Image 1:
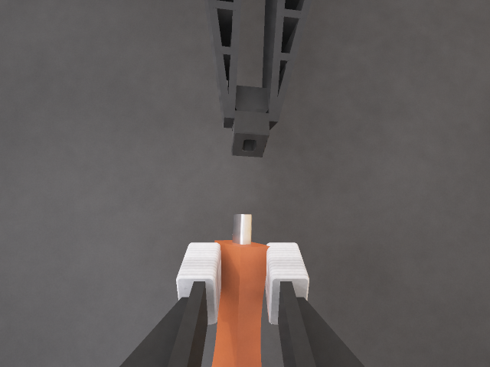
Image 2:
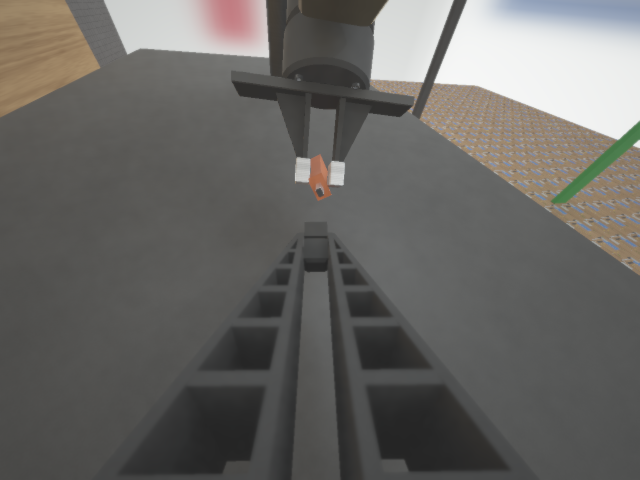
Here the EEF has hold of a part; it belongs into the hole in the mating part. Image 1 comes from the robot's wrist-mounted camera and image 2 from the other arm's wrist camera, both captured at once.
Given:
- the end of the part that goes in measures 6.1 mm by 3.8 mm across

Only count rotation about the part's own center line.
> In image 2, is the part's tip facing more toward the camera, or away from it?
Toward
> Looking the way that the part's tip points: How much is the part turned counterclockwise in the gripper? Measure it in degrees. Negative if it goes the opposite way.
-31
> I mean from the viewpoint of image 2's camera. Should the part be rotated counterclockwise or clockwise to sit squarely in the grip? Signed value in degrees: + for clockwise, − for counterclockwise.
31
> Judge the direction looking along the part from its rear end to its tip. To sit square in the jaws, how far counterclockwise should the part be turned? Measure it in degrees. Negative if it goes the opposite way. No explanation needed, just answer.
31
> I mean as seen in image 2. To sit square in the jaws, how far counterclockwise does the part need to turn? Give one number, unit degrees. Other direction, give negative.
-31
